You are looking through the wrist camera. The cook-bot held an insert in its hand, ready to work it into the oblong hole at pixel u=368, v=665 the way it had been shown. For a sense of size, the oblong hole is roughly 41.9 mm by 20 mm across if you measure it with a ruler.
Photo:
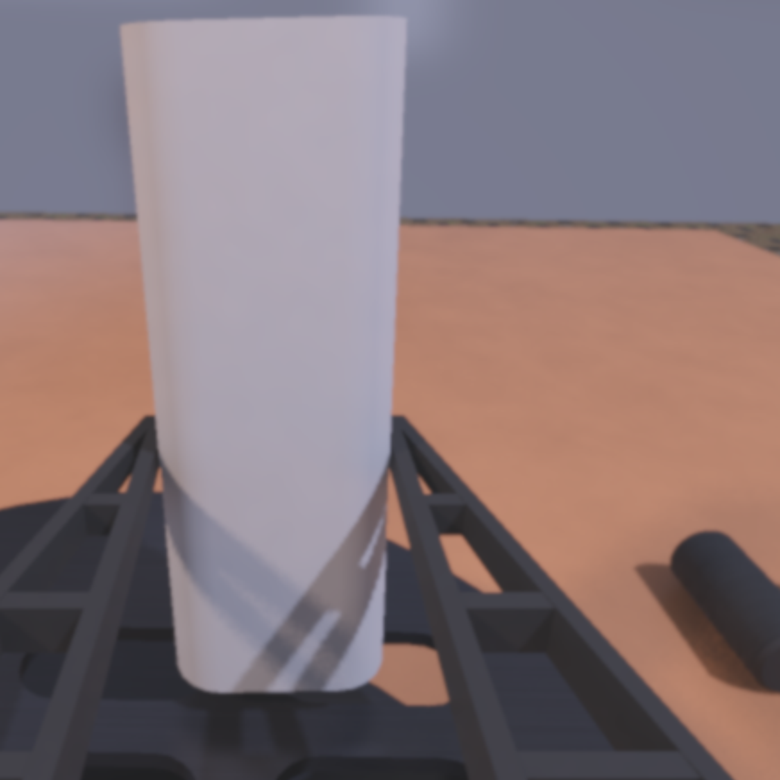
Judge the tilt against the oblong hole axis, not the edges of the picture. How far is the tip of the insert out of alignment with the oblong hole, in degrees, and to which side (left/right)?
2 degrees, right
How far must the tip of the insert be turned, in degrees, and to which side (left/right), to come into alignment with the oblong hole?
2 degrees, left
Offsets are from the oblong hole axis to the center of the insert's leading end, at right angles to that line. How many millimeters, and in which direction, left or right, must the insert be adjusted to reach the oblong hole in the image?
18.5 mm, right
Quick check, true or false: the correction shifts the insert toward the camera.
False
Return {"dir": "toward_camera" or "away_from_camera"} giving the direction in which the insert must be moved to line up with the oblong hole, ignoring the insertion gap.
{"dir": "away_from_camera"}
